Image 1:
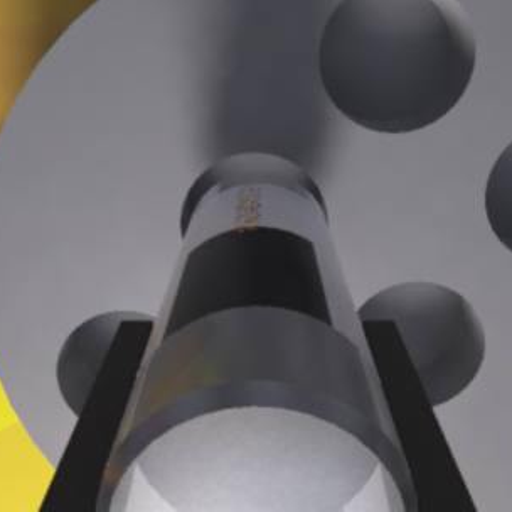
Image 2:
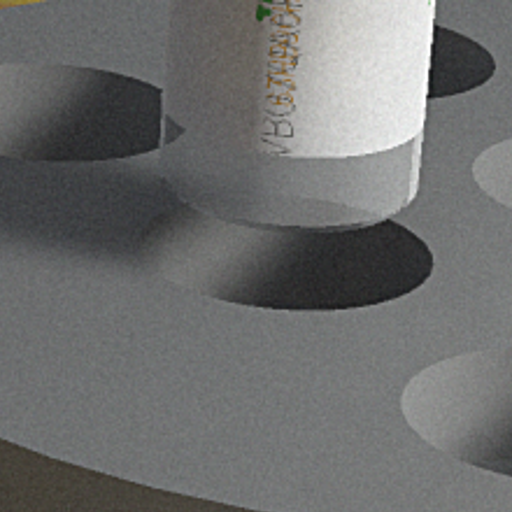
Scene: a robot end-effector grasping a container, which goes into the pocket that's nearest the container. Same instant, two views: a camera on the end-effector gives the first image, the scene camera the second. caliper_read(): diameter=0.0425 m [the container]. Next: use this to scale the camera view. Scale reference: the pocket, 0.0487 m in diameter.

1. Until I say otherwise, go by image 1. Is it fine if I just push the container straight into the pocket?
Yes. It's lined up and straight, so slide it straight in.
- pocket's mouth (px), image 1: (254, 224)
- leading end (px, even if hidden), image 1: (258, 235)
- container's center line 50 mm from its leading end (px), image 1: (257, 337)
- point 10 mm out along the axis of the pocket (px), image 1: (254, 237)
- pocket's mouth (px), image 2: (286, 251)
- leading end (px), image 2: (287, 187)
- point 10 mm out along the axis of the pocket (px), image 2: (290, 194)
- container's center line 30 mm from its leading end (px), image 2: (300, 13)
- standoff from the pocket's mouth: 10.6 mm
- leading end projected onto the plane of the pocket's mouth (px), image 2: (283, 247)
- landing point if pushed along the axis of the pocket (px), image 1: (258, 222)
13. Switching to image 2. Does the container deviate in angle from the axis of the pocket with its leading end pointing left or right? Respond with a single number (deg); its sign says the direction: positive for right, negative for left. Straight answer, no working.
0
